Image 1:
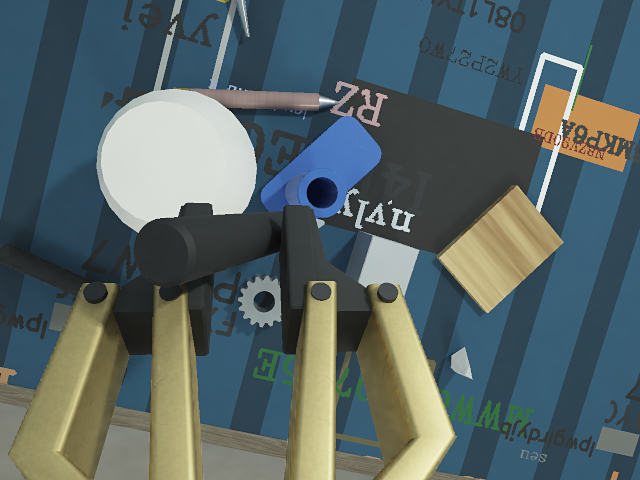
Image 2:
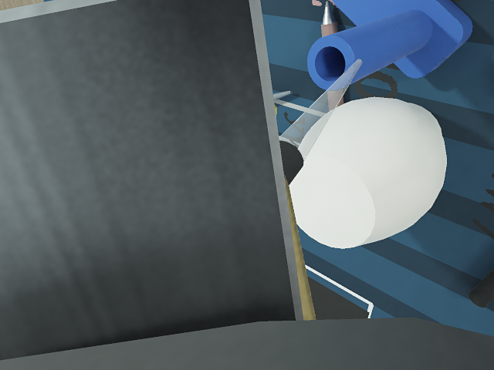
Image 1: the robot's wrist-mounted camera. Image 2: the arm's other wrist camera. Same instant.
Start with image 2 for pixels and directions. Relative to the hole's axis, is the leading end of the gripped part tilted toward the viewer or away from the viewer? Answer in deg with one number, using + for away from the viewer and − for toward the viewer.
-7
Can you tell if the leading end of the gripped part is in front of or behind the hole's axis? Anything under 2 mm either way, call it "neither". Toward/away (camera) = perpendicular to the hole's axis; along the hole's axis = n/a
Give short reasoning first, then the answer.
Leading end at (359, 61), hole at (329, 64)
Gap along the axis ≈ 0.5 mm
Pushed straight in, it lands at (360, 61)
Its miss has a component of 29.8 px toward the viewer
Scale that way ≈ 2.4 px/mm
Offset = 29.8 / 2.4 = 12.4 mm
Final answer: In front
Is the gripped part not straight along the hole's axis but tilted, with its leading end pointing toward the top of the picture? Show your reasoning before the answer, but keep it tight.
Leading end at (359, 61)
50 mm back along its center line: (291, 149)
If it were straight, that would be at (279, 96)
The difference has a component of 54.9 px toward the bottom of the picture
At about 3.3 px/mm, that's 54.9 / 3.3 = 16.6 mm
Its rear end leans asin(16.6 / 50) = 19° that way, so its leading end points toward the top of the picture
Final answer: Yes
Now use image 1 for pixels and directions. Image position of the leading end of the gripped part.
(322, 222)
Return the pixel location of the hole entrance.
(322, 192)
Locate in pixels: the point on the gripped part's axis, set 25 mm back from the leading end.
(308, 225)
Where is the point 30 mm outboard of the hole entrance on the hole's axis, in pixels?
(333, 193)
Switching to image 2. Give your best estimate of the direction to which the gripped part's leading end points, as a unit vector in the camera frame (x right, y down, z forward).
[0.57, -0.70, 0.43]
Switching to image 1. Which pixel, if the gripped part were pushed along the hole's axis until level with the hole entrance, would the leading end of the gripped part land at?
(322, 222)
